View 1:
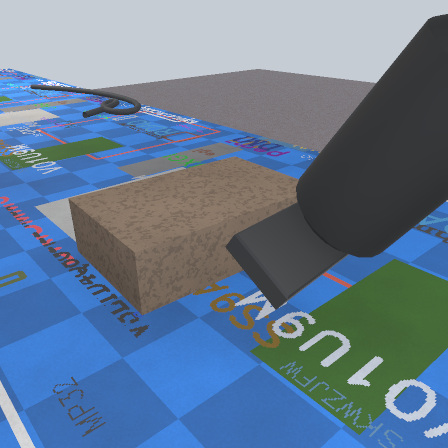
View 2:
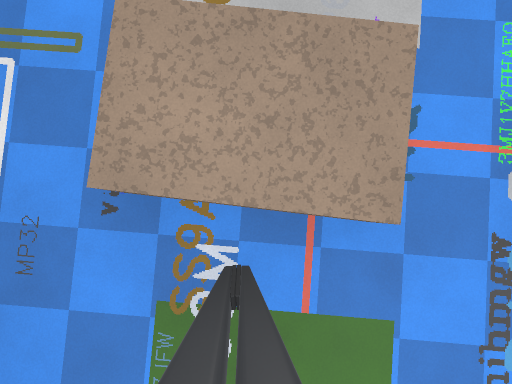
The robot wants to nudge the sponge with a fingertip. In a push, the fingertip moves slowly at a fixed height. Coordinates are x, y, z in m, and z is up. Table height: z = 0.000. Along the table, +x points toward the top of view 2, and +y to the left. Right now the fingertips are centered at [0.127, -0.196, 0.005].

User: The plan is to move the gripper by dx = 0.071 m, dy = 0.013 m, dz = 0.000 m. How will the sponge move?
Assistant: It slides, and turns clockwise by about 35° (seen from above).

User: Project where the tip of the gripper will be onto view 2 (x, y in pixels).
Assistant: [205, 88]

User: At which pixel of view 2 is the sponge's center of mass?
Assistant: [254, 118]
